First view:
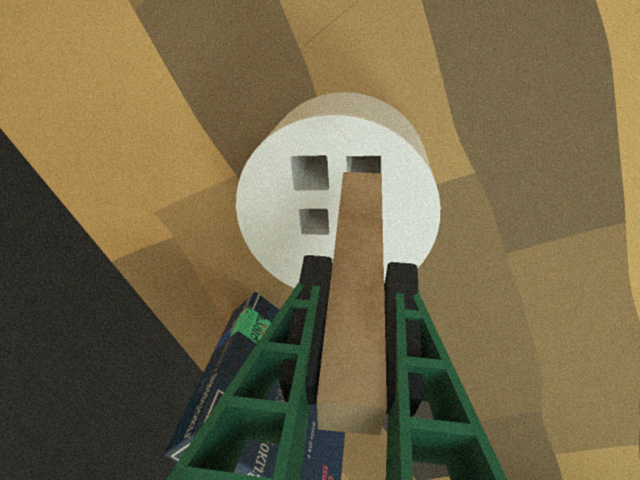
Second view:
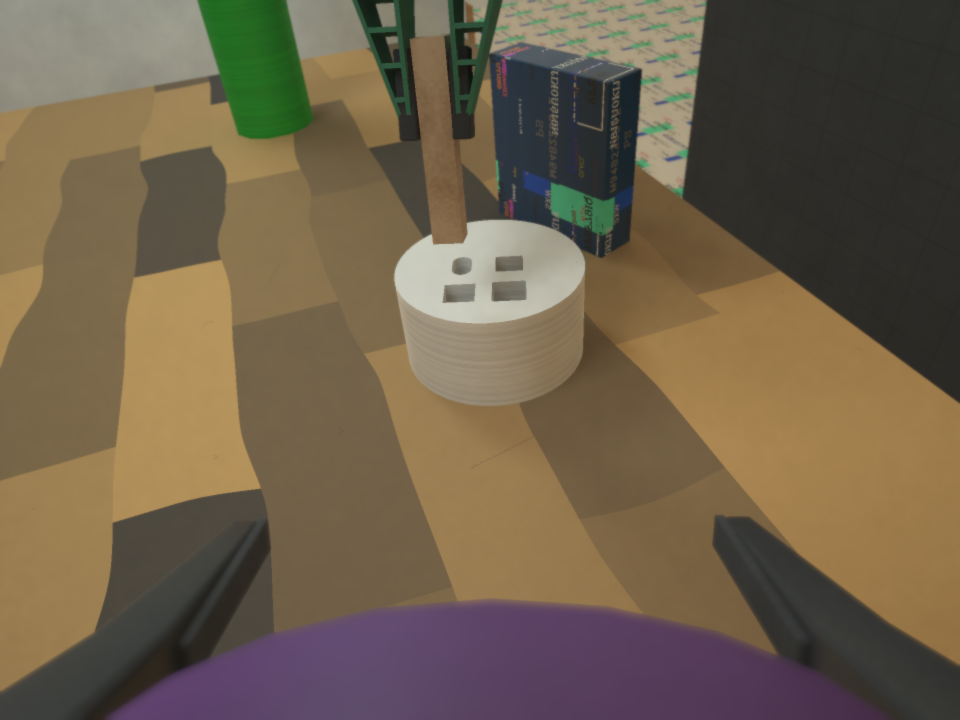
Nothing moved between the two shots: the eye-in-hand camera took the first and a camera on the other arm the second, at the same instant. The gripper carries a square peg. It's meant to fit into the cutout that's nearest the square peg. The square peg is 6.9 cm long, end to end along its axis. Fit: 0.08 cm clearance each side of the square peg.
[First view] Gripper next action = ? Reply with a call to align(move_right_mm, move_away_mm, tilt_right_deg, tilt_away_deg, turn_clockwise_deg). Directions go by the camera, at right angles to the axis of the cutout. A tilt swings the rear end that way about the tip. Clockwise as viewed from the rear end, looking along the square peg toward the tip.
align(0.4, 5.5, -2, -12, -5)
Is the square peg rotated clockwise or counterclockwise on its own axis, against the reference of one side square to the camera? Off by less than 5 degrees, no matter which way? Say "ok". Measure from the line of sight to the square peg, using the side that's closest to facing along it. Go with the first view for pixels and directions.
ok
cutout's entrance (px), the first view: (363, 172)
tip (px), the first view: (361, 188)
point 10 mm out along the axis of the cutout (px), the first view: (362, 182)
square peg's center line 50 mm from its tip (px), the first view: (354, 326)
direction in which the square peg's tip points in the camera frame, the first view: [0.10, -0.67, 0.73]
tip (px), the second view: (450, 239)
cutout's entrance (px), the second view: (459, 293)
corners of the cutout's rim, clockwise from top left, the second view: (444, 285), (475, 283), (474, 301), (442, 302)
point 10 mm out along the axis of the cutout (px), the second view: (456, 272)
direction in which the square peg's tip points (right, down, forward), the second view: [0.08, 0.88, 0.47]
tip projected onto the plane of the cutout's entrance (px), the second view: (457, 300)
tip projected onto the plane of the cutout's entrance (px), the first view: (364, 158)
